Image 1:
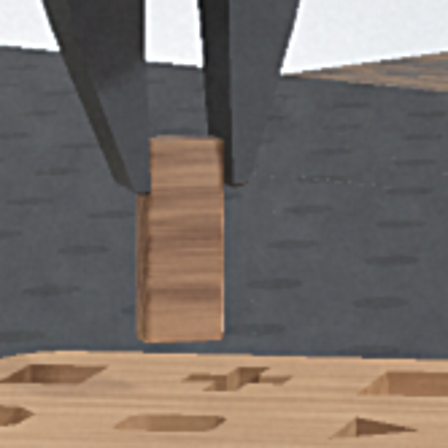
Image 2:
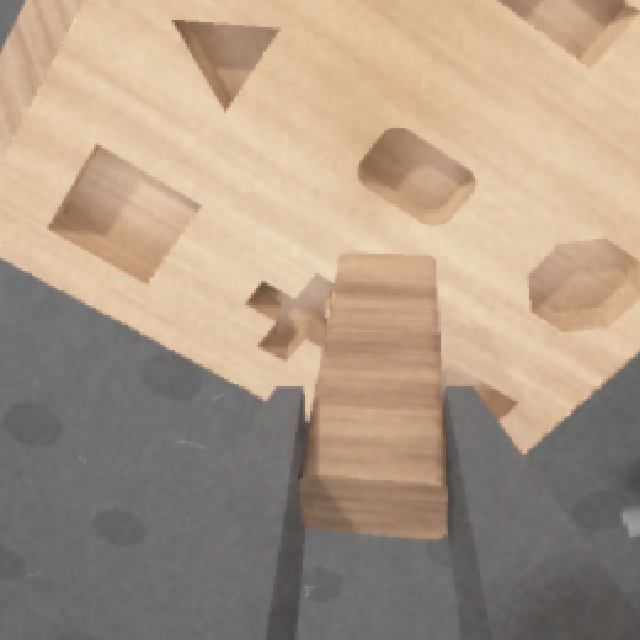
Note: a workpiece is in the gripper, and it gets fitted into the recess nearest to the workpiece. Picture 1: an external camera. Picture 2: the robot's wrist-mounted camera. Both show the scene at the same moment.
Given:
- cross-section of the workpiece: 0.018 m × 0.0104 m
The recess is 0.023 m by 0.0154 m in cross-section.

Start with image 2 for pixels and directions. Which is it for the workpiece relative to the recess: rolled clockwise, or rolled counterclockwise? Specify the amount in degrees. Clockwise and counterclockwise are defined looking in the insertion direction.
Counterclockwise, 36 deg
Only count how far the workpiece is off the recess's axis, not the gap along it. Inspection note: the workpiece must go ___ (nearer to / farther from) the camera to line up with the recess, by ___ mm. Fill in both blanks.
Nearer to, 12 mm
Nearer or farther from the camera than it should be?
farther
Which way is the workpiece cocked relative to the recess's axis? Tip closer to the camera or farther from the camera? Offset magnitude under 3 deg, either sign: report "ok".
ok
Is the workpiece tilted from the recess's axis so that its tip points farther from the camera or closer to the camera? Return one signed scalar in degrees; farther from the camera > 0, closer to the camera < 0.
-2
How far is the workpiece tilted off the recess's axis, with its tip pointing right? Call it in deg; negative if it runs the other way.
4
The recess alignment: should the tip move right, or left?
Right
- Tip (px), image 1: (179, 338)
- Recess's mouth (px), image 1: (170, 423)
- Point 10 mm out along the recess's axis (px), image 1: (167, 378)
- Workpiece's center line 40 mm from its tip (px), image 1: (180, 159)
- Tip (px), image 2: (387, 276)
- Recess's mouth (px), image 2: (416, 178)
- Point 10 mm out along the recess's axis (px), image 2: (420, 202)
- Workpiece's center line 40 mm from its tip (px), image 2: (374, 472)
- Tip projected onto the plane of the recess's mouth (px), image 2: (385, 230)
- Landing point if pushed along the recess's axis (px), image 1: (183, 408)
